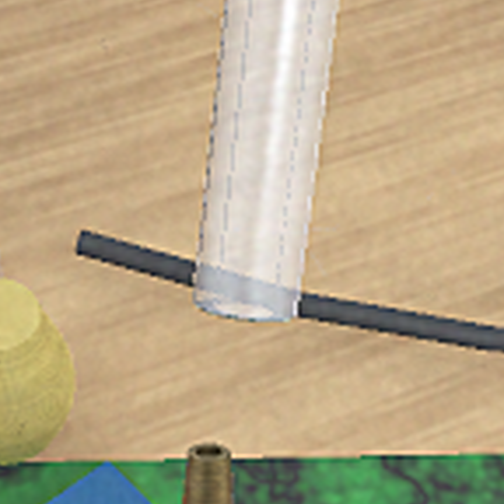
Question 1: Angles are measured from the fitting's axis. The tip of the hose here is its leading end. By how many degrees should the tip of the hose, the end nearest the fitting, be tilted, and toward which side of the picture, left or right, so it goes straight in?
6° to the right
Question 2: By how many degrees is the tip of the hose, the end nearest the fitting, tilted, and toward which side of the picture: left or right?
6° to the left
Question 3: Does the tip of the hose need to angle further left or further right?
Further right
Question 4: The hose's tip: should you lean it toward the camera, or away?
away
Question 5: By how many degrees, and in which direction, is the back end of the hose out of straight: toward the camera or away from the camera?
8°, away from the camera
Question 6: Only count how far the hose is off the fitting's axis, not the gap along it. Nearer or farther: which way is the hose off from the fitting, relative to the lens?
Farther
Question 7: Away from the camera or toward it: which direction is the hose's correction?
Toward the camera.
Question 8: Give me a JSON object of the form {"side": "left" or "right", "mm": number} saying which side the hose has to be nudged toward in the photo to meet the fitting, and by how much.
{"side": "left", "mm": 3.1}
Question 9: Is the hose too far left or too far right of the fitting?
right
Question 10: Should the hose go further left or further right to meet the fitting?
left
